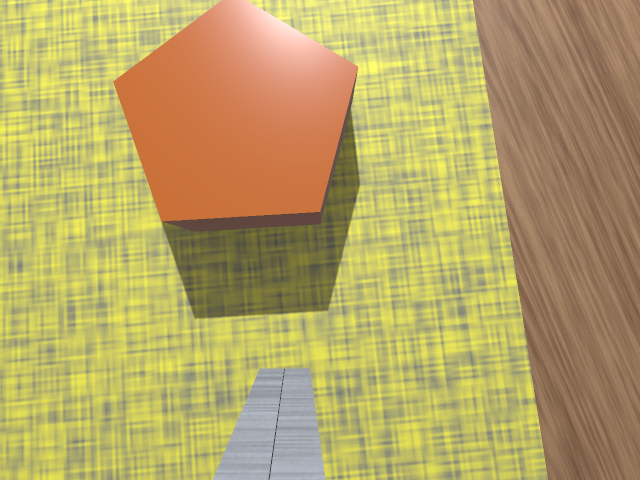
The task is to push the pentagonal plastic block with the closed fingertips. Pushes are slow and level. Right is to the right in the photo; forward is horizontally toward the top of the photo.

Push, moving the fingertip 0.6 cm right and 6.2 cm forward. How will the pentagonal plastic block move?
It slides, and turns counterclockwise by about 20° (seen from above).
